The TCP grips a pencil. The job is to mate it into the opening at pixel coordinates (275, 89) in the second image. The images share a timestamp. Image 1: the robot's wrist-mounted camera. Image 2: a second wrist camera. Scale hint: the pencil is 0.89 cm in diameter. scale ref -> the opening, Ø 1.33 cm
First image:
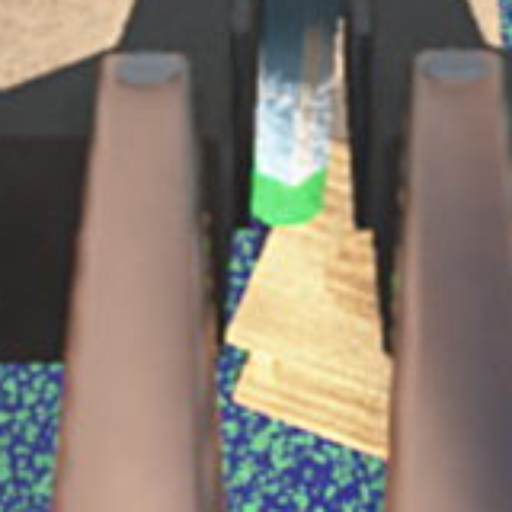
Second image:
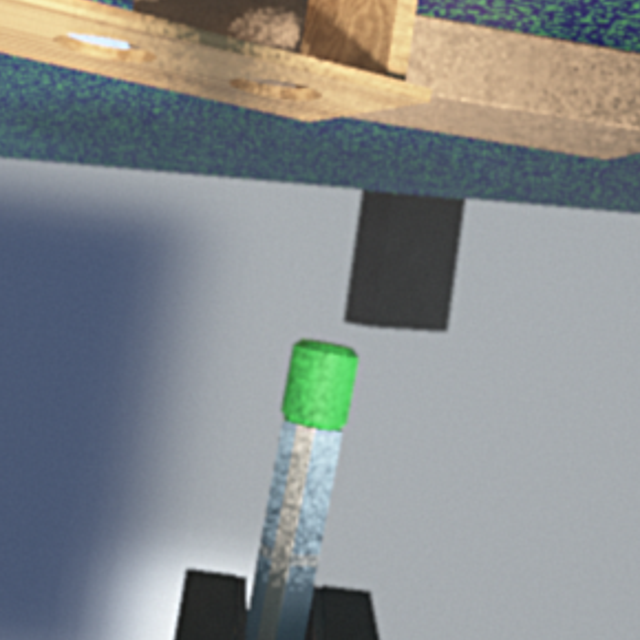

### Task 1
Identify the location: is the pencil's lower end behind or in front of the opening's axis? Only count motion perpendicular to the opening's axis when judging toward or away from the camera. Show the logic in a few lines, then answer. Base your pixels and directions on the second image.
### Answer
The second image: leading end at (327,343), opening at (275,89)
The first image: leading end at (287,198), opening at (370,275)
Let g be the gap along the axis, d the offset away from the second image's camera, and s the offset to the right in the second image
s ≈ 12.0 mm
In the second image it looks 31.8 mm out along the axis: 0.98 g + 0.18 d - 0.01 s = 31.8
In the first image it looks 8.0 mm out along the axis: 0.45 g + 0.87 d - 0.18 s = 8.0
Solving: g = 33.6 mm, d = -5.7 mm
Answer: in front
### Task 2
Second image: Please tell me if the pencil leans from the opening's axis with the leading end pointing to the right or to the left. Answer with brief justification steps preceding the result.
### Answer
Leading end at (327,343)
30 mm back along its center line: (284,571)
If it were straight, that would be at (294,573)
The difference has a component of 9.8 px to the left
At about 7.71 px/mm, that's 9.8 / 7.71 = 1.3 mm
Its tail end leans asin(1.3 / 30) = 2° that way, so its leading end points to the right
Answer: right
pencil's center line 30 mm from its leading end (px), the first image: (296,53)
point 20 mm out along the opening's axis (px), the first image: (375,204)
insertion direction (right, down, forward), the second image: [0.15, -0.99, 0.06]
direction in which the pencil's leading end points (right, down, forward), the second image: [0.19, -0.98, 0.06]
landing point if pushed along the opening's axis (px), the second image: (363,94)
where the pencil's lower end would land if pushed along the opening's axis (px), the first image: (290,321)
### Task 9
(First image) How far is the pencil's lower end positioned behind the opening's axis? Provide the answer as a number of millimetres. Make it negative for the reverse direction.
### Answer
-7.3
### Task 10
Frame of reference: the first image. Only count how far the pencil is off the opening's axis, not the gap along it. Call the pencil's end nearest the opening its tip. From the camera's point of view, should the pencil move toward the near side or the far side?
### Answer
Toward the far side.
